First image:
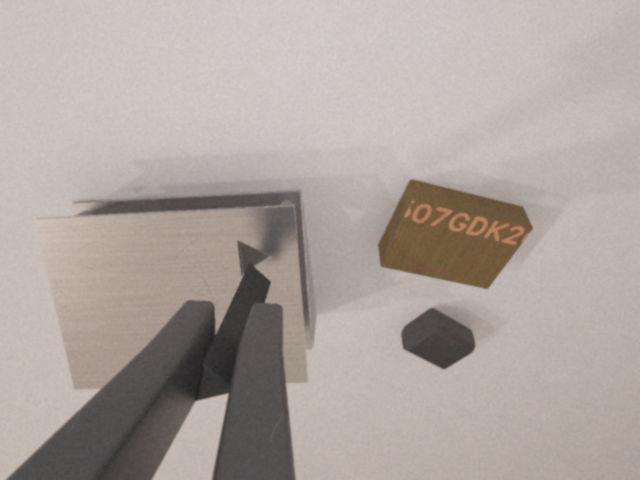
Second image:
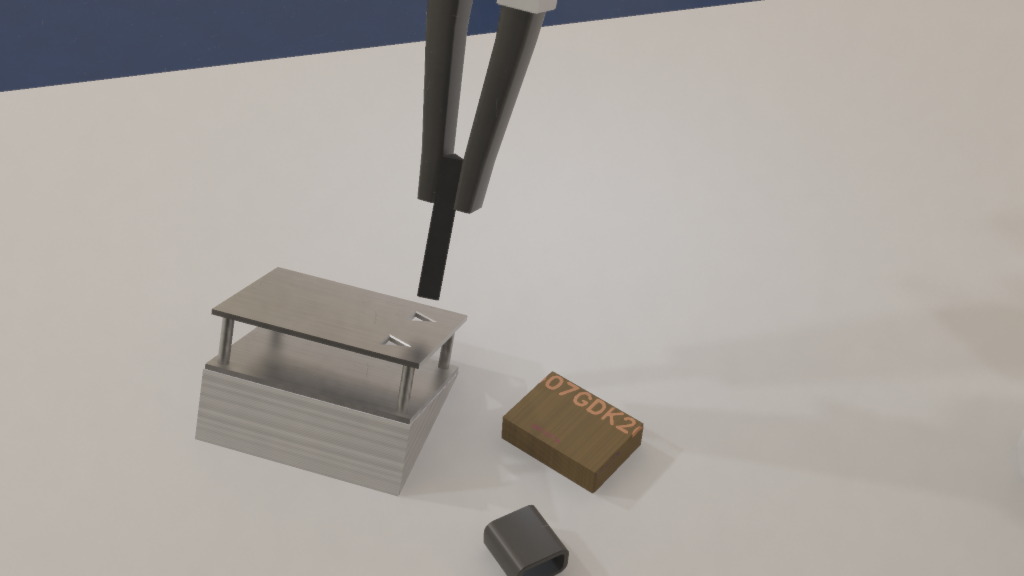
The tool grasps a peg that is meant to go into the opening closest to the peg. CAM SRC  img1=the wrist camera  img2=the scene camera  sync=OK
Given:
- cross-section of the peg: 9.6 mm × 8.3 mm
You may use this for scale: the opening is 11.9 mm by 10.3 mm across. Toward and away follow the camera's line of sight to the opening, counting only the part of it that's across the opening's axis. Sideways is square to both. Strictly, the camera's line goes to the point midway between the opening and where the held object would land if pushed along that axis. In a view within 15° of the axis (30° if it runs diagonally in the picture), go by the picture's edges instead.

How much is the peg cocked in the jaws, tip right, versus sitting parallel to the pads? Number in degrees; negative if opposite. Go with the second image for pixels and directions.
0.0
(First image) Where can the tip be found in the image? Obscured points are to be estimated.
(255, 277)
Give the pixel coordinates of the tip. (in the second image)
(428, 297)
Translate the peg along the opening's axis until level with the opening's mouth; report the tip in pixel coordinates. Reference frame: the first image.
(260, 265)
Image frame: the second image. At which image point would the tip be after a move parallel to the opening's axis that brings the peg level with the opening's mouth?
(424, 321)
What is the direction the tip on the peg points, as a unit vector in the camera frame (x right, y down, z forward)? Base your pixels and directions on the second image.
[-0.19, 0.93, 0.32]
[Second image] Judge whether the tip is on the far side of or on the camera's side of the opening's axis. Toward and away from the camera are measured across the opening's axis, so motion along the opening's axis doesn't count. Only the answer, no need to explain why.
camera's side
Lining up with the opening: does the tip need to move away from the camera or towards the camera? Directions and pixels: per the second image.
away
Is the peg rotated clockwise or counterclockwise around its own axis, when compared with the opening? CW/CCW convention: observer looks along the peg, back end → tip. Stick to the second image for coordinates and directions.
clockwise
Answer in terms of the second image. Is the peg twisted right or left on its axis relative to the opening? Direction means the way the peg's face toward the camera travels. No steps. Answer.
left
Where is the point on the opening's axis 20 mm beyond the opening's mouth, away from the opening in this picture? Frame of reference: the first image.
(239, 278)
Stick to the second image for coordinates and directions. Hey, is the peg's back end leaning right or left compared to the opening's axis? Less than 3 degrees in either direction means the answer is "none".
none
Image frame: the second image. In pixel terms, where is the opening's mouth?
(419, 317)
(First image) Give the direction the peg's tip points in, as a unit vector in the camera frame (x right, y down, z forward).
[0.02, -0.29, 0.96]
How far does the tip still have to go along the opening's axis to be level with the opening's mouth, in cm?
1.11 cm
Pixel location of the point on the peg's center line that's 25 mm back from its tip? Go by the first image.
(242, 309)
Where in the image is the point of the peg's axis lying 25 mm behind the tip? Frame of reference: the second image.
(438, 241)
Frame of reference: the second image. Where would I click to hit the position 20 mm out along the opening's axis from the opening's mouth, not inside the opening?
(426, 273)
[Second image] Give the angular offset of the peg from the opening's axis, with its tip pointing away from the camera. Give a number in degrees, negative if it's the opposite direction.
0.3
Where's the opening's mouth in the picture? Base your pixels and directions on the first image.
(250, 257)
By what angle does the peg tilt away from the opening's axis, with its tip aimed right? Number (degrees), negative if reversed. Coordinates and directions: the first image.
-1.0
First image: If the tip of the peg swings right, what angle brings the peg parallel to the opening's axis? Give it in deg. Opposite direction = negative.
1.0
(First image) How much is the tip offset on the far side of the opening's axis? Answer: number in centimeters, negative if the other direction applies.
0.11
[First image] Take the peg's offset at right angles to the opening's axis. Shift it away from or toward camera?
Toward
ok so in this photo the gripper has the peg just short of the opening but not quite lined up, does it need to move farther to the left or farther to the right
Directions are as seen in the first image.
farther to the left
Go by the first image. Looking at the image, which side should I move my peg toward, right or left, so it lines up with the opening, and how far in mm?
Left, 4.3 mm
